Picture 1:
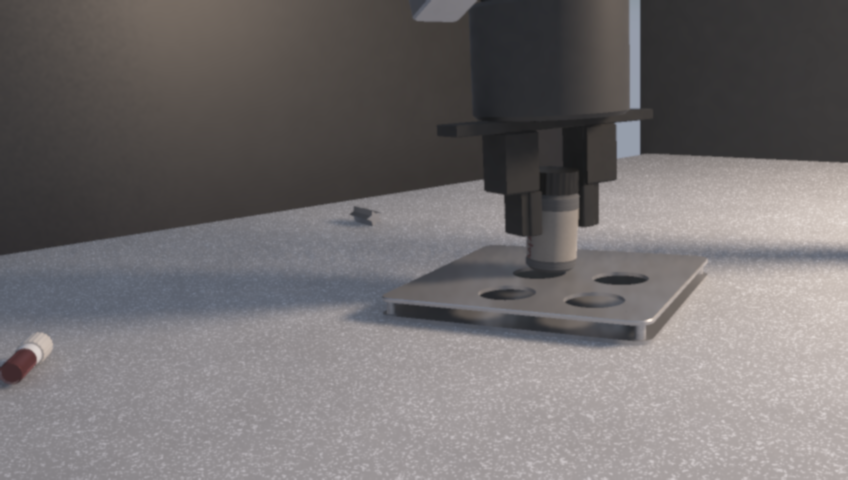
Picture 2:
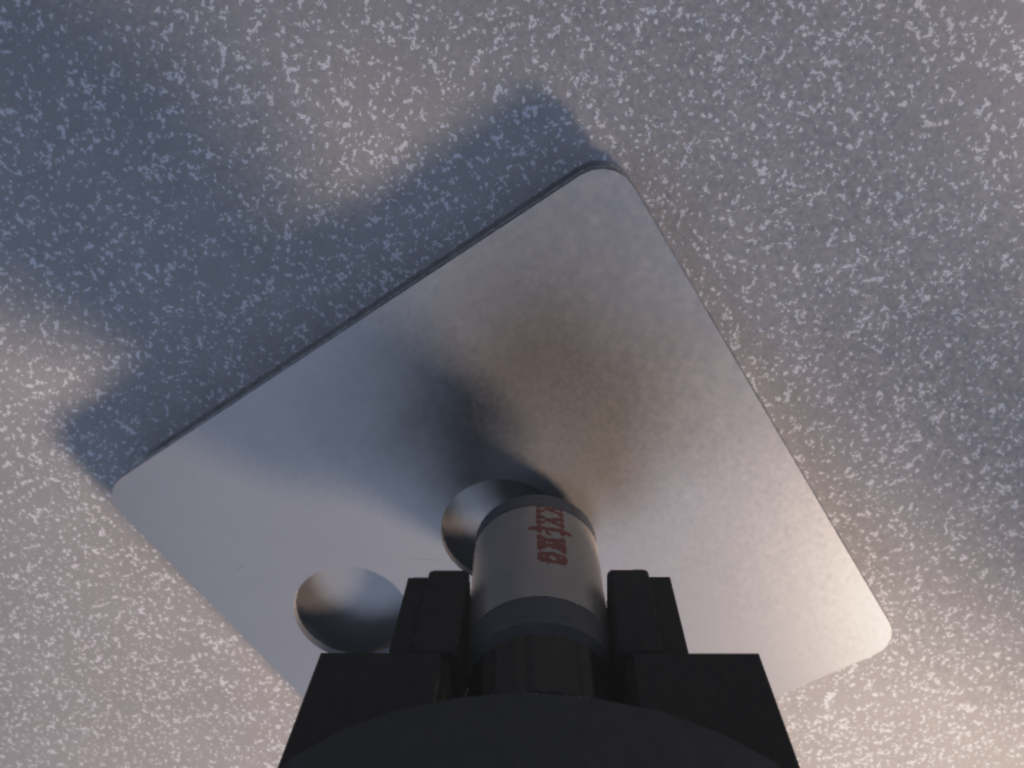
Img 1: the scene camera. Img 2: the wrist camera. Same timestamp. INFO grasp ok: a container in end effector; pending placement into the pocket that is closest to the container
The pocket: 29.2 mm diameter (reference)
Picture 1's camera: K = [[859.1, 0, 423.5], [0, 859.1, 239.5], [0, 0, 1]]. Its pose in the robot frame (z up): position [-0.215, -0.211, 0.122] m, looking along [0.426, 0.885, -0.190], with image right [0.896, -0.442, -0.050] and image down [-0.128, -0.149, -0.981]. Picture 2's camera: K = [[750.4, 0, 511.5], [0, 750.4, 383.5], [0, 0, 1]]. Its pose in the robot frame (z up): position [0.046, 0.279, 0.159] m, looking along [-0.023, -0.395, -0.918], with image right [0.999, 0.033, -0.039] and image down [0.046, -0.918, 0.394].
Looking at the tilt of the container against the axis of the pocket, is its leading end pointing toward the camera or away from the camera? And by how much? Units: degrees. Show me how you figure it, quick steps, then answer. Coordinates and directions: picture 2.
If it were straight, the container would be seen about 35° from end-on
It's seen about 38° from end-on
Its tail end leans 38 - 35 = 3° away from the camera, so its leading end points toward the camera
Answer: toward, 3°

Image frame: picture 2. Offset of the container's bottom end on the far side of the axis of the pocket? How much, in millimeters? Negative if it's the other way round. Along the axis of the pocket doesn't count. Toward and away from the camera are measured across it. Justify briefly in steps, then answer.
Picture 2: leading end at [535, 538], pocket at [502, 533]
Picture 1: leading end at [550, 267], pocket at [539, 272]
Let g be the gap along the axis, d the offset away from picture 2's camera, and s the offset to the right in picture 2
s ≈ 7.7 mm
In picture 2 it looks 0.6 mm out along the axis: 0.57 g + 0.82 d - 0.03 s = 0.6
In picture 1 it looks 3.0 mm out along the axis: 0.97 g - 0.19 d + 0.13 s = 3.0
Solving: g = 2.0 mm, d = -0.4 mm
Answer: -0.4

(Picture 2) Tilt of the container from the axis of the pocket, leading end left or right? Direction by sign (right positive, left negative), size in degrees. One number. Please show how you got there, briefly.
Leading end at [535, 538]
30 mm back along its center line: [538, 635]
If it were straight, that would be at [533, 628]
The difference has a component of 5.1 px right
At about 5.13 px/mm, that's 5.1 / 5.13 = 1.0 mm
Its tail end leans asin(1.0 / 30) = 2° that way, so its leading end points left
Answer: -2
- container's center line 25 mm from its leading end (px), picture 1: [552, 222]
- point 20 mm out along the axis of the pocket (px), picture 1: [538, 237]
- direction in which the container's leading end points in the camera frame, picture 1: [-0.01, 0.97, 0.23]
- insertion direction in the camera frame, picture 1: [0.05, 0.98, 0.19]
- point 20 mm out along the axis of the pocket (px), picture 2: [497, 588]
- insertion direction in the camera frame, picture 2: [0.04, -0.39, 0.92]
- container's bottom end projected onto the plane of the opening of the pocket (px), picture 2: [535, 533]
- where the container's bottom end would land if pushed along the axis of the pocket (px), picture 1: [550, 270]

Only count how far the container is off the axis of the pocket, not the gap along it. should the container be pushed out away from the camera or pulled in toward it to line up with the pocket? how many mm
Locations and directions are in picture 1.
pulled in toward the camera, 4.5 mm
